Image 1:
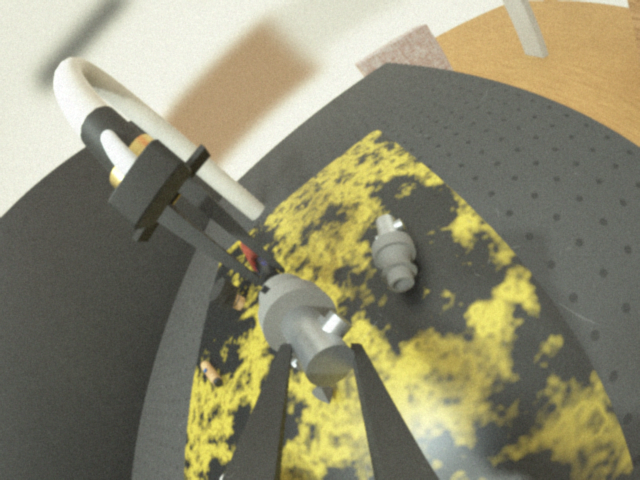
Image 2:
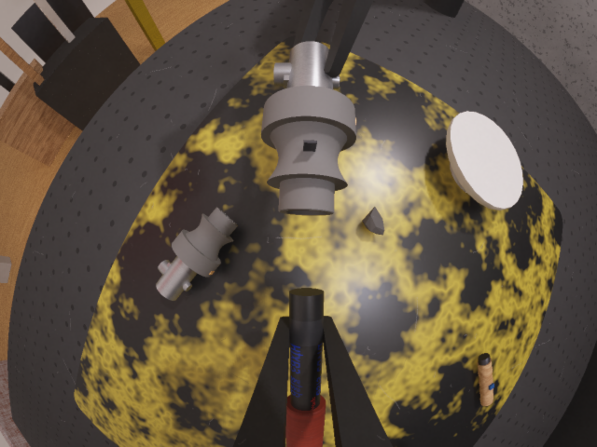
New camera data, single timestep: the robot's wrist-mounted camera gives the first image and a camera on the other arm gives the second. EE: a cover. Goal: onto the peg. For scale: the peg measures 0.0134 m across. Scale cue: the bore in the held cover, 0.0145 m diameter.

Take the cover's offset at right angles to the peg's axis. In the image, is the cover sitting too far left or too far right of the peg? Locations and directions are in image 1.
Left

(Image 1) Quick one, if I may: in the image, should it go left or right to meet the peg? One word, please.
right

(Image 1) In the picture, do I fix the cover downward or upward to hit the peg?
Fix it downward in the picture.

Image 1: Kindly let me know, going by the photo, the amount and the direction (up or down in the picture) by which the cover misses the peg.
Up, 2.9 mm

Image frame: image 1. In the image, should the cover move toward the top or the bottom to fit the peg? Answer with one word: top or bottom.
bottom

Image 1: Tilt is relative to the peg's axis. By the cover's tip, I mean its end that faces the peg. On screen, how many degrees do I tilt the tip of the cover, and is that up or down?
2°, down

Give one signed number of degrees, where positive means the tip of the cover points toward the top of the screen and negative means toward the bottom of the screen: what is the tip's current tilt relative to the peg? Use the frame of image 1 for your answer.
2
